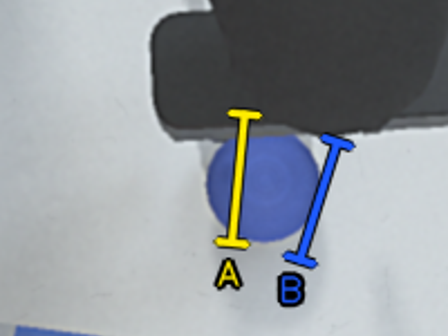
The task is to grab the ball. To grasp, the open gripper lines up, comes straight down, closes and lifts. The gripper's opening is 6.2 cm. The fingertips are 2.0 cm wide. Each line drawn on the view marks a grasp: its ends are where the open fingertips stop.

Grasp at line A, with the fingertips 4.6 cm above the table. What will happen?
It slips out of the fingers as they lift.
